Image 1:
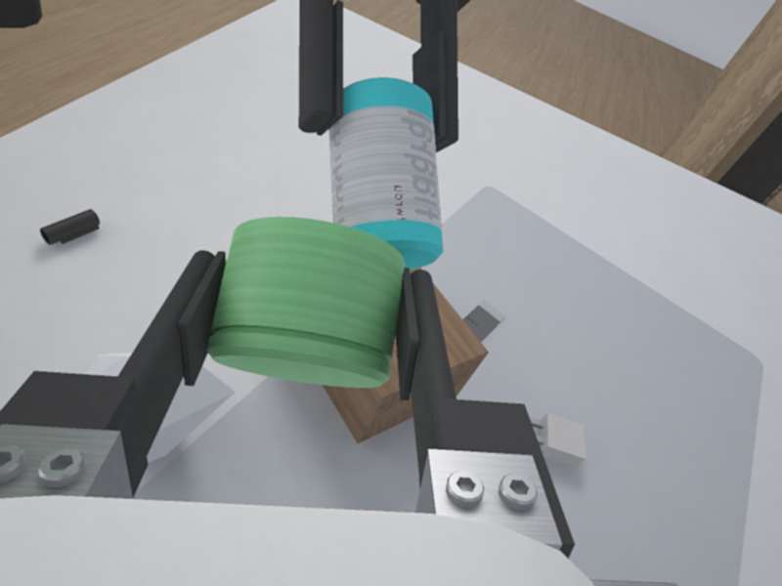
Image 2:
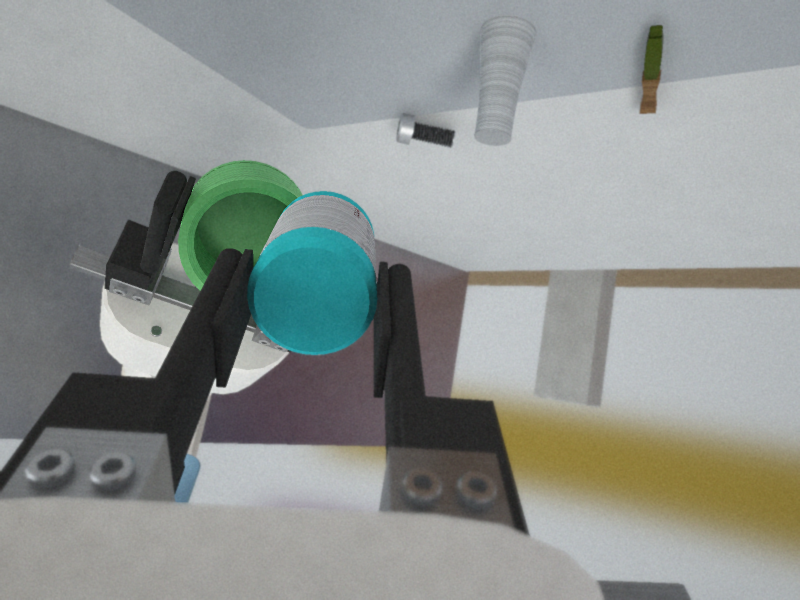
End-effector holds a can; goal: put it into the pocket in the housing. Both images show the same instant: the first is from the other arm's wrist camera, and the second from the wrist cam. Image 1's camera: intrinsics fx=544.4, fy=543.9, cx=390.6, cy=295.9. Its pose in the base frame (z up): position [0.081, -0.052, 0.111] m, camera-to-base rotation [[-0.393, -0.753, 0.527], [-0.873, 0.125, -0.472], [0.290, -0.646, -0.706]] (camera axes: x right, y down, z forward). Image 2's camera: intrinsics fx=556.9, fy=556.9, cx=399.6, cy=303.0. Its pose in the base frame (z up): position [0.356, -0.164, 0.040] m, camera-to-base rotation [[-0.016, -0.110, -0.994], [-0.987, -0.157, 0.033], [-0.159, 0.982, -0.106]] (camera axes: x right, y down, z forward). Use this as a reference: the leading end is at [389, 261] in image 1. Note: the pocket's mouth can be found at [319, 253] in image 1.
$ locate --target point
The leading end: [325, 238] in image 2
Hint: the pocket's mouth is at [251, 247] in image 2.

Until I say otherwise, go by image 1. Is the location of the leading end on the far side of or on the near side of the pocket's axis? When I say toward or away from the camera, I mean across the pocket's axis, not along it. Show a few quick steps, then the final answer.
Image 1: leading end at [389, 261], pocket at [319, 253]
Image 2: leading end at [325, 238], pocket at [251, 247]
Let g be the gap along the axis, d the offset away from image 1's camera, and s the offset to the right in image 1
s ≈ 19.8 mm
In image 1 it looks 1.3 mm out along the axis: 0.95 g - 0.33 d + 0.02 s = 1.3
In image 2 it looks -1.2 mm out along the axis: 0.33 g - 0.84 d + 0.44 s = -1.2
Solving: g = 5.8 mm, d = 14.1 mm
Answer: Far side
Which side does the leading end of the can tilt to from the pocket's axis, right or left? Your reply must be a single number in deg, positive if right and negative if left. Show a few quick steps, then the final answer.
Leading end at [389, 261]
50 mm back along its center line: [379, 107]
If it were straight, that would be at [409, 117]
The difference has a component of 31.4 px left
At about 3.14 px/mm, that's 31.4 / 3.14 = 10.0 mm
Its tail end leans asin(10.0 / 50) = 12° that way, so its leading end points right
Answer: 12
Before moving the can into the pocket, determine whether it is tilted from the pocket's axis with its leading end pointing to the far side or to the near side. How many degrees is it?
Far side, 5 deg
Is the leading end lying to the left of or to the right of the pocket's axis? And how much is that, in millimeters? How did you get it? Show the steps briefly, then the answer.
Leading end at [389, 261], pocket at [319, 253]
Gap along the axis ≈ 5.7 mm
Pushed straight in, it lands at [387, 279]
Its miss has a component of 70.3 px right
Scale that way ≈ 3.55 px/mm
Offset = 70.3 / 3.55 = 19.8 mm
Answer: Right, 19.8 mm
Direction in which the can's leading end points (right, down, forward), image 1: [0.06, 0.98, -0.17]
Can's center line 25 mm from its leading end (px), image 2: [320, 264]
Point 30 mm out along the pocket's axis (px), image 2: [255, 282]
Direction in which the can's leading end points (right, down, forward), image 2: [-0.06, -0.42, 0.91]
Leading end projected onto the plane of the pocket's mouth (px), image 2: [323, 232]
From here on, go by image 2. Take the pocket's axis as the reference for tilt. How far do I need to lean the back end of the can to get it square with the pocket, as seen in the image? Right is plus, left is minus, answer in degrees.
12°
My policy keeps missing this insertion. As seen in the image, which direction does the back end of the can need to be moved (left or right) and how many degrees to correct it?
Right, 12 degrees
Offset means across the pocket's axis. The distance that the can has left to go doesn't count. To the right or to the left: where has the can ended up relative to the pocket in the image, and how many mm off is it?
To the right, 24.2 mm
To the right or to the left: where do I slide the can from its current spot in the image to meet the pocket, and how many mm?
To the left, 24.2 mm
